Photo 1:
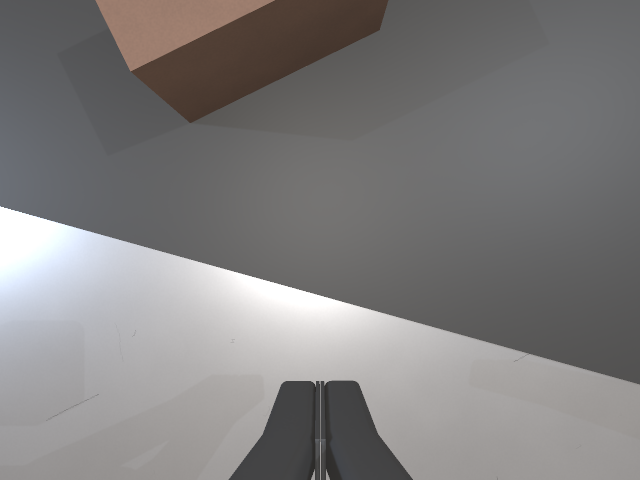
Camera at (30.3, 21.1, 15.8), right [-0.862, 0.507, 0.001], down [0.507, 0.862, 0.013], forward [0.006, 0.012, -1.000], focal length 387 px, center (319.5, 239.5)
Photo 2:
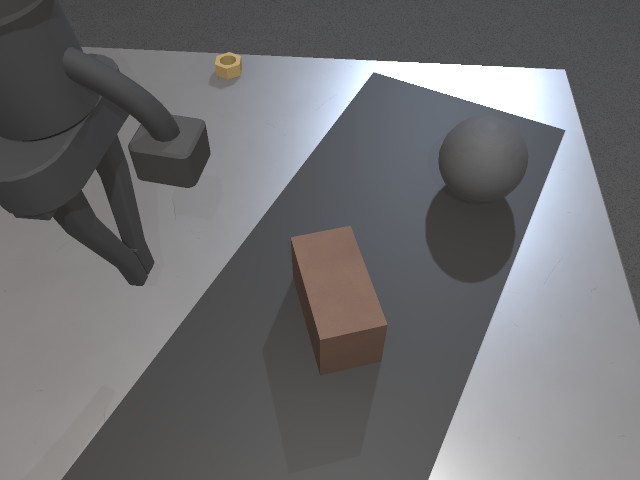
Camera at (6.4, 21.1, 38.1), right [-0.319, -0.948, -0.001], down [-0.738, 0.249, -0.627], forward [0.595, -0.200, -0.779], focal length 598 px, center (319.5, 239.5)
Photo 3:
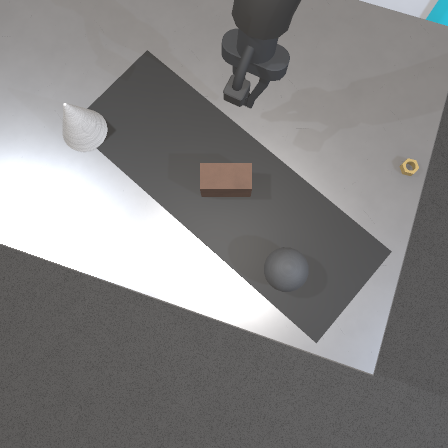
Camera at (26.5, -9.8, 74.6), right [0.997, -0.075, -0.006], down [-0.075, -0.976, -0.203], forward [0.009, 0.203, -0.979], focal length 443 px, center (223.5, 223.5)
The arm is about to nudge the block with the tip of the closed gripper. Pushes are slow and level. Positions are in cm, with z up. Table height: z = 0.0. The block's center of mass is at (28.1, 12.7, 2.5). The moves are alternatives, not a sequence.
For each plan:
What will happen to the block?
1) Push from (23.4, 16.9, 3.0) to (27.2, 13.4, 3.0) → It slides, and turns counterclockwise by about 20° (seen from above).
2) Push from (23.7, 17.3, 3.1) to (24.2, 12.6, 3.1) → It slides, and turns counterclockwise by about 35° (seen from above).
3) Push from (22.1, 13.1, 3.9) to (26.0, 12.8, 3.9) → It slides along with almost no turn.
